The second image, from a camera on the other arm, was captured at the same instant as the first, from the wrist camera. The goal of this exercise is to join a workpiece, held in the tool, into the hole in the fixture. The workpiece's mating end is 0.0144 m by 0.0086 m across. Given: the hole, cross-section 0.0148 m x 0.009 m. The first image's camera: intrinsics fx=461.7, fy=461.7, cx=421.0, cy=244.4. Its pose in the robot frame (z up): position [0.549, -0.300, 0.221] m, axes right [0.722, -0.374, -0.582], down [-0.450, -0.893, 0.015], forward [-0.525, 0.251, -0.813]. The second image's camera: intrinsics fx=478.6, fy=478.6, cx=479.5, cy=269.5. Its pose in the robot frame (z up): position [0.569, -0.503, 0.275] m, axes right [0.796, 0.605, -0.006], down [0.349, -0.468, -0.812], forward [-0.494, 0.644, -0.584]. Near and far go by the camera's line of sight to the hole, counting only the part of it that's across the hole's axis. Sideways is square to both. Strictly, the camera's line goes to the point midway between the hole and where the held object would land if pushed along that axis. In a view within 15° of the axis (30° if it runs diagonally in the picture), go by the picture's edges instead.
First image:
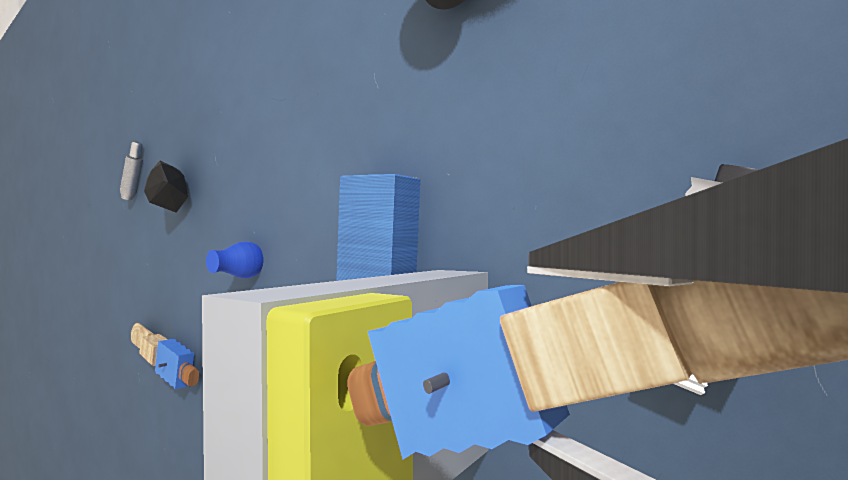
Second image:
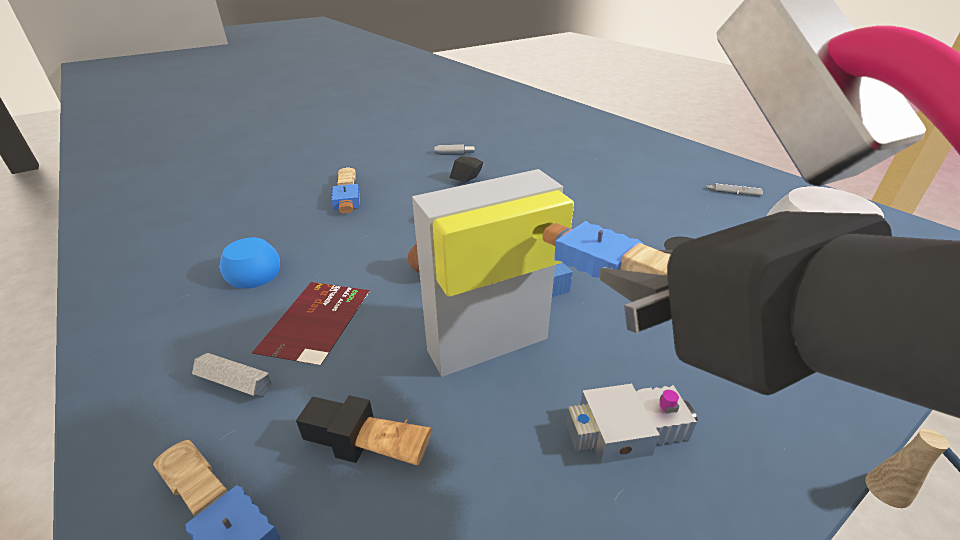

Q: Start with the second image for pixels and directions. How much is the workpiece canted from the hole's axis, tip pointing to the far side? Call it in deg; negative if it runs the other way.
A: -13

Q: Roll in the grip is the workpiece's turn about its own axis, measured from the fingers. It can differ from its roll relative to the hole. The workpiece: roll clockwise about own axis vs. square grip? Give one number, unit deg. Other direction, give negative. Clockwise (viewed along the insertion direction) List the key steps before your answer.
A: Across its tip, its midline runs from [549, 238] to [550, 225]
Square in the fingers, that would run from [549, 238] to [550, 225]
So it's rolled about 0°
So: 0

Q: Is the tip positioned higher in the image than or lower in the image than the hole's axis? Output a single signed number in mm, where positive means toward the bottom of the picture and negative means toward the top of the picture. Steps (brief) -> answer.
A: Tip at [549, 232], hole at [543, 230]
Gap along the axis ≈ 7.7 mm
Pushed straight in, it lands at [542, 225]
Its miss has a component of 3.0 px toward the top of the picture
Scale that way ≈ 1.78 px/mm
Offset = 3.0 / 1.78 = 1.7 mm
So: -1.7

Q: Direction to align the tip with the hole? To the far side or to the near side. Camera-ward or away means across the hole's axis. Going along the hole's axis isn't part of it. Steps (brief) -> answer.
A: The second image: tip at [549, 232], hole at [543, 230]
The first image: tip at [363, 395], hole at [350, 382]
Let g be the gap along the axis, d the offset away from the second image's camera, and s the offset downward in the second image
s ≈ -1.7 mm
In the second image it looks 3.1 mm out along the axis: 0.7 g + 0.71 d = 3.1
In the first image it looks 2.3 mm across the axis (down is positive): -0.92 d + 0.39 s = 2.3
Solving: g = 7.7 mm, d = -3.2 mm
So: far side

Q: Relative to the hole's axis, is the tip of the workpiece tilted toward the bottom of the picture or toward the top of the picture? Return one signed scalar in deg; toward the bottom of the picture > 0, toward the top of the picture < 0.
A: 17
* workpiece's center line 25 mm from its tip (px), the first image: [440, 377]
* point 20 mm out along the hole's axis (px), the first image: [411, 397]
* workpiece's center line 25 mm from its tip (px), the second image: [588, 247]
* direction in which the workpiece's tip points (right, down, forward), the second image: [-0.73, -0.37, 0.58]
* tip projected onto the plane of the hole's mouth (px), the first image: [341, 390]
